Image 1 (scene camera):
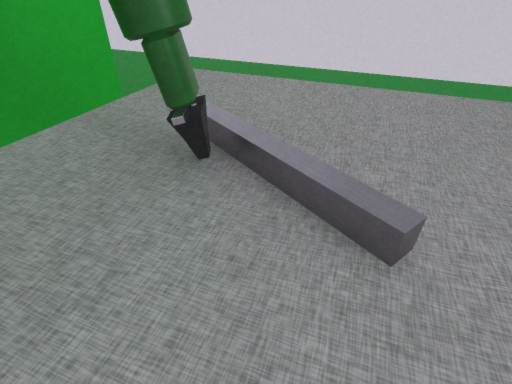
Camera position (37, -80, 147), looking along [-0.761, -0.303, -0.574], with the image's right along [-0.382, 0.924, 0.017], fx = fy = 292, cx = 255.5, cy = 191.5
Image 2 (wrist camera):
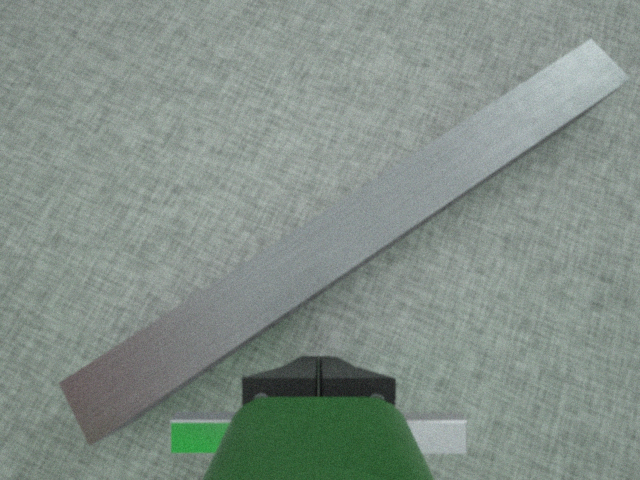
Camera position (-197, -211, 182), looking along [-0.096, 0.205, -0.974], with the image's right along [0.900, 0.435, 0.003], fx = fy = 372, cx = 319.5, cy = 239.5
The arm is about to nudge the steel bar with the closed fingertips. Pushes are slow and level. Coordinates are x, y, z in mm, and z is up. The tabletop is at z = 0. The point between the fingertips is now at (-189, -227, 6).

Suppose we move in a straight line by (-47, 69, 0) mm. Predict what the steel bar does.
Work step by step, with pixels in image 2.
The push goes from (318, 368) to (294, 194).
In image 2, it goes mostly up.
The center of mass is at (368, 225). Projected to the push's height, it's at (365, 230).
The push's line passes left of the center of mass.
Pushing up, left of the center of mass, turns it clockwise.
Answer: It slides, and turns clockwise by about 25° (seen from above).

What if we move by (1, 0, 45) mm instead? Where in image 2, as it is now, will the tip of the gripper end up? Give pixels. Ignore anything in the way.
(322, 385)
